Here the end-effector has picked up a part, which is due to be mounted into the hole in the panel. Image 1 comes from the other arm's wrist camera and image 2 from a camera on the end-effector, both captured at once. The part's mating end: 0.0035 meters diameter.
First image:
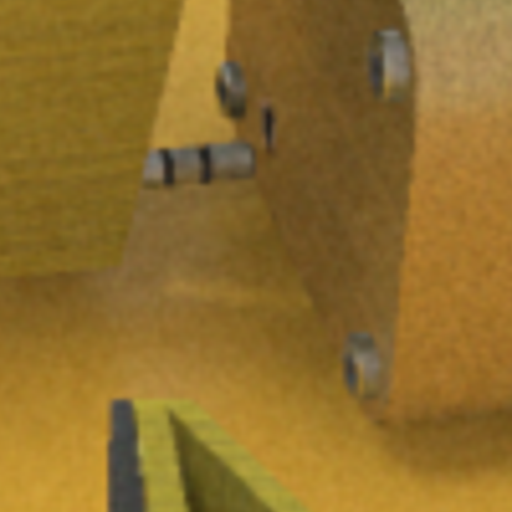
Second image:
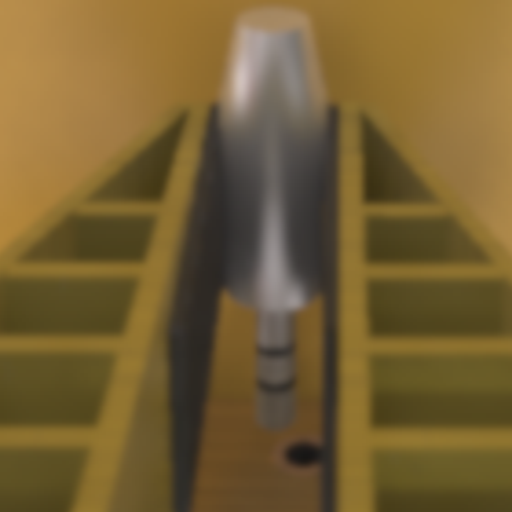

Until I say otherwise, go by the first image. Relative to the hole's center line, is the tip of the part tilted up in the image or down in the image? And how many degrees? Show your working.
Tip at [252, 159]
10 mm back along its center line: [145, 170]
If it were straight, that would be at [145, 168]
The difference has a component of 1.4 px down in the image
At about 11.03 px/mm, that's 1.4 / 11.03 = 0.1 mm
Its back end leans asin(0.1 / 10) = 1° that way, so its tip points up in the image
Answer: Up, 1 deg

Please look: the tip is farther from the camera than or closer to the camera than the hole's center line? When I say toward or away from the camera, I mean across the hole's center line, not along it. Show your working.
The first image: tip at [252, 159], hole at [268, 125]
The second image: tip at [276, 422], hole at [304, 454]
Let g be the gap along the axis, d the offset away from the first image's camera, and s the offset downward in the first image
s ≈ 2.9 mm
In the first image it looks 1.7 mm out along the axis: 0.97 g + 0.24 d = 1.7
In the second image it looks -2.5 mm across the axis (right is positive): 0.86 d - 0.52 s = -2.5
Solving: g = 2.0 mm, d = -1.2 mm
Answer: Closer
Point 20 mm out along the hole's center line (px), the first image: [54, 145]
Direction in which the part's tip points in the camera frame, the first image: [0.98, -0.11, 0.14]
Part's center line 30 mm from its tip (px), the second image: [273, 111]
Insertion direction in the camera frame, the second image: [-0.01, 0.94, 0.35]
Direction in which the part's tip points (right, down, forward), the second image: [-0.01, 0.94, 0.33]
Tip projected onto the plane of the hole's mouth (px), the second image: [276, 441]
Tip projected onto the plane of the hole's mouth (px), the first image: [274, 157]
